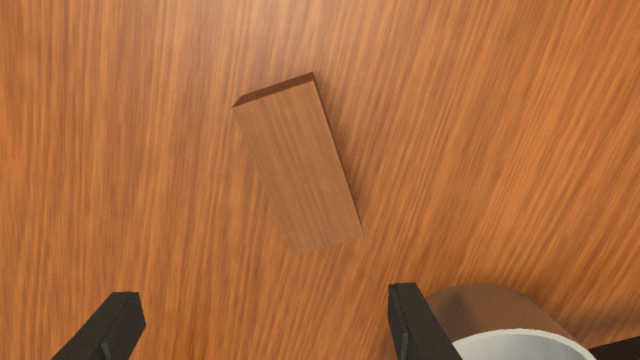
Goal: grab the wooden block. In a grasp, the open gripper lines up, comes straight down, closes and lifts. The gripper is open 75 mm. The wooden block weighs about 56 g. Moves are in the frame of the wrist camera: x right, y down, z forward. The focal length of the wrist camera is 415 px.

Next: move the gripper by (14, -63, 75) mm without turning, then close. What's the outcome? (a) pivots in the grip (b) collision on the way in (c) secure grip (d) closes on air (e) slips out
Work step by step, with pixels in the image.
Open fingertips: (237, 131) and (391, 126)
Their height above the table: 17 mm
Way in: clear.
The fingers overlap it by 13 mm from their tips.
Width at the pads: 39 mm
Once gripped, the pads press on it about 5° from head-on.
Weight: about 56 g
Center of mass: (302, 165), 20 mm horizontally from the middle of where it's gripped
The pads can hold that.
Answer: c
